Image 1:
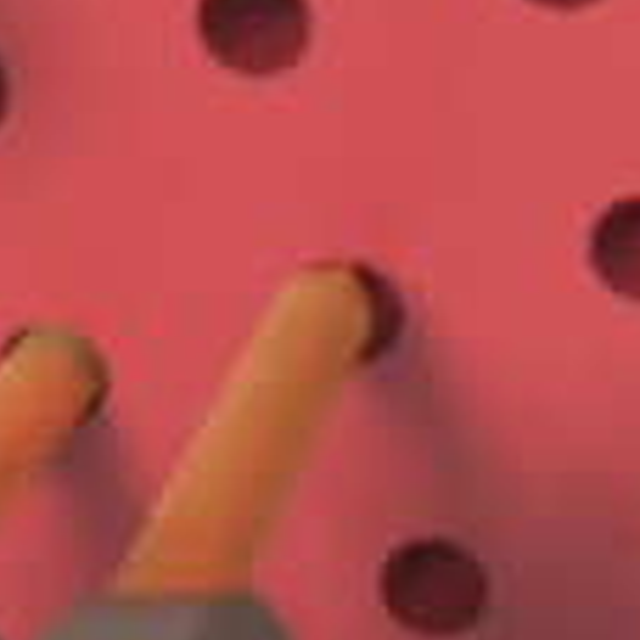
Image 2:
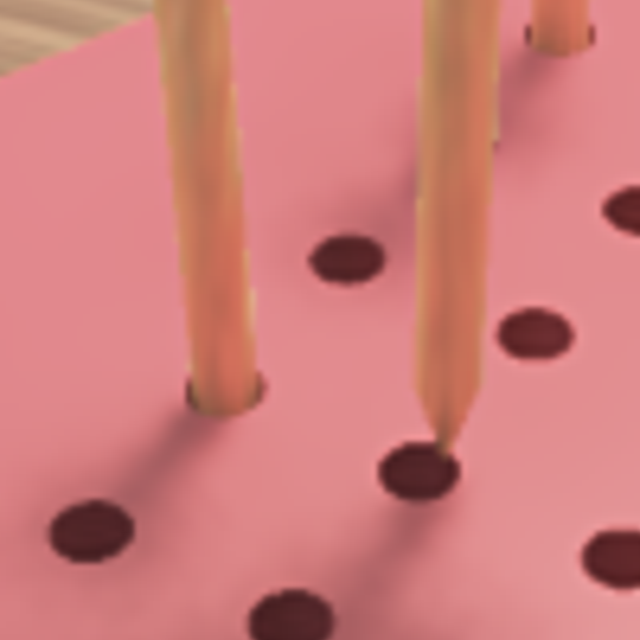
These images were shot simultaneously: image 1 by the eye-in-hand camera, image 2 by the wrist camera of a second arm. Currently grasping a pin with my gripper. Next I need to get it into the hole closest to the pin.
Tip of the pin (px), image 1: (345, 270)
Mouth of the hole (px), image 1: (346, 313)
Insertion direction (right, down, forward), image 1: [0.00, -0.31, 0.95]
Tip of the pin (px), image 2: (444, 452)
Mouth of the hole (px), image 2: (418, 471)
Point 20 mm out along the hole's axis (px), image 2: (413, 240)
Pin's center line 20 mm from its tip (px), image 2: (453, 229)
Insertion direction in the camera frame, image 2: [-0.01, 0.70, 0.71]
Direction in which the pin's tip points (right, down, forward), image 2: [-0.05, 0.68, 0.73]
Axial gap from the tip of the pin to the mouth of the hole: 0.2 mm
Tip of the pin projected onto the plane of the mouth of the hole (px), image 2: (444, 454)
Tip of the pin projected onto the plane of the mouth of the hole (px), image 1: (346, 269)
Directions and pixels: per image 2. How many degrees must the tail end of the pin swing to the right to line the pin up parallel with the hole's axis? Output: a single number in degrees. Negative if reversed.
-2.1
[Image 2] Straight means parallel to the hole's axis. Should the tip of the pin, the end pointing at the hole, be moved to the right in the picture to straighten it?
Yes
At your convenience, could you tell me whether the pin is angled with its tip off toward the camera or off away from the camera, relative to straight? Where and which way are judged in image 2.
Away
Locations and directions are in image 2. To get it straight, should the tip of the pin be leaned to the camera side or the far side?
Lean it 2.0° to the camera side.
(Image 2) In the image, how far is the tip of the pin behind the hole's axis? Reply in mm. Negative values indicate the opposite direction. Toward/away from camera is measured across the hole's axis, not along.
1.5
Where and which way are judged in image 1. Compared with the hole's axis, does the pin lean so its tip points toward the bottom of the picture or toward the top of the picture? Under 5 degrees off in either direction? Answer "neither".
neither
